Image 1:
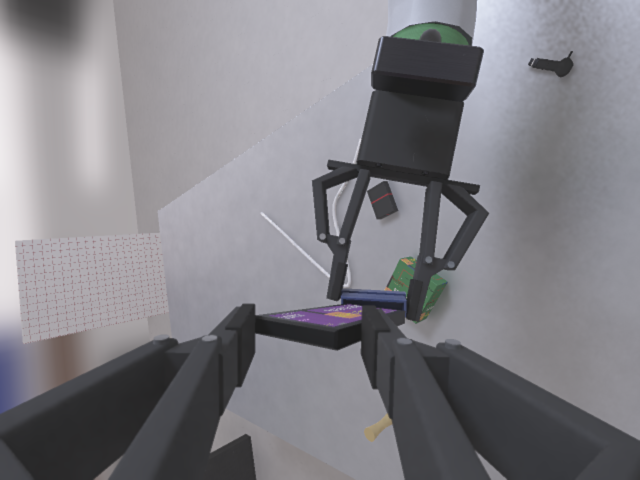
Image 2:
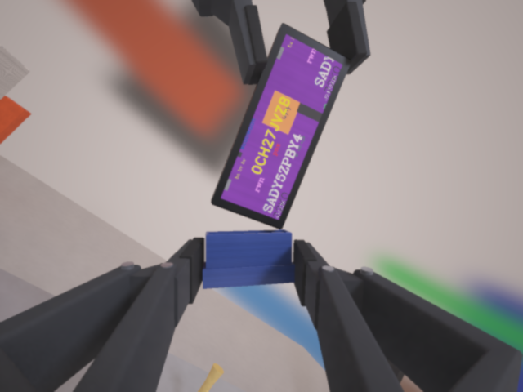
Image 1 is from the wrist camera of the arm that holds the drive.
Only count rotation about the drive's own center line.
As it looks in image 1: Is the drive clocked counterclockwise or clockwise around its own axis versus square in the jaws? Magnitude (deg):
3.5° clockwise
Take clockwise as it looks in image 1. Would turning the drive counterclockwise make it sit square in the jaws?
Yes
